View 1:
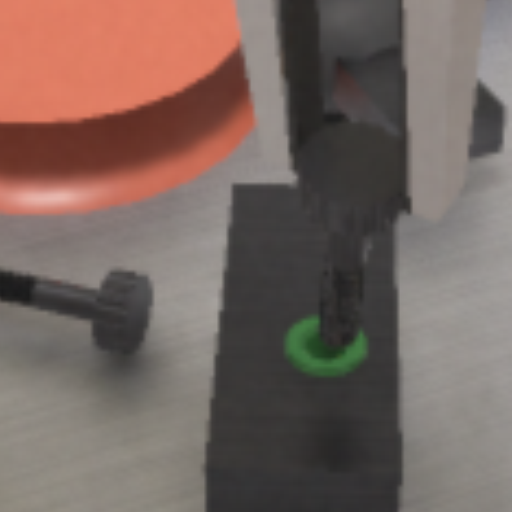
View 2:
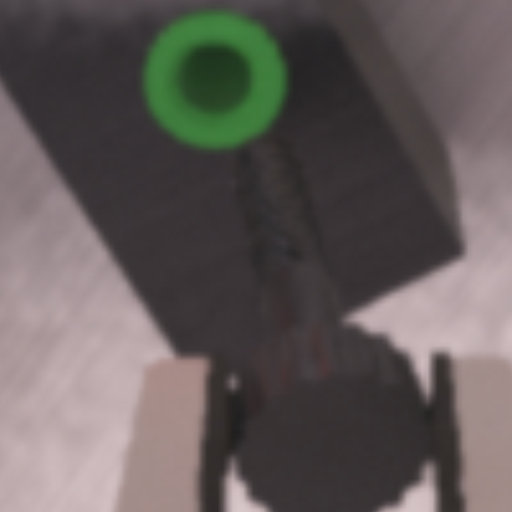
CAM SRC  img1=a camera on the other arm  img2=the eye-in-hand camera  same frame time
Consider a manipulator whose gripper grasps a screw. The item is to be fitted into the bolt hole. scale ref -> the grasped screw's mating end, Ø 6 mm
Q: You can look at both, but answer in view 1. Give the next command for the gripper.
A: Swing the screw's back end 15° away from the camera, pivoting on its tip. Move the screw 1.7 mm left and 6.1 mm away from the camera. Then slide it straight in.
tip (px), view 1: (338, 332)
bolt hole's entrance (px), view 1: (326, 341)
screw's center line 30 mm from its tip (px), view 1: (351, 204)
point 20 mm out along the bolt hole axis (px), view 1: (330, 236)
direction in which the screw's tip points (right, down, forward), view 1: [-0.04, 0.56, 0.83]
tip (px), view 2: (264, 160)
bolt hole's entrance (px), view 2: (214, 81)
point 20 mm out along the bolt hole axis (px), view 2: (203, 162)
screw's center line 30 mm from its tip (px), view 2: (318, 381)
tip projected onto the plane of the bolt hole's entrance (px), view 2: (266, 131)
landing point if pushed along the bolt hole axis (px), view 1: (336, 369)
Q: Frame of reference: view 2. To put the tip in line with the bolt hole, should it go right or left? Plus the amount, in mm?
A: left, 4.8 mm
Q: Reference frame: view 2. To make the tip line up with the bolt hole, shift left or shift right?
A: left
